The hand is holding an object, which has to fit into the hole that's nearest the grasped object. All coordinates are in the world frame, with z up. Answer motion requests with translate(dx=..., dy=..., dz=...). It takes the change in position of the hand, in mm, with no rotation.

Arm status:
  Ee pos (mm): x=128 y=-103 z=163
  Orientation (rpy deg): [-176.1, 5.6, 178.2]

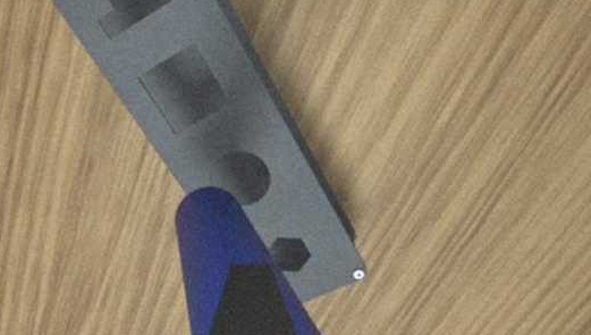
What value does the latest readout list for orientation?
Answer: [-176.1, 5.6, 178.2]
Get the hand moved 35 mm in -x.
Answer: translate(dx=-35, dy=0, dz=0)
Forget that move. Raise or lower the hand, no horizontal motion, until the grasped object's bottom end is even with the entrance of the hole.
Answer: translate(dx=0, dy=0, dz=-34)
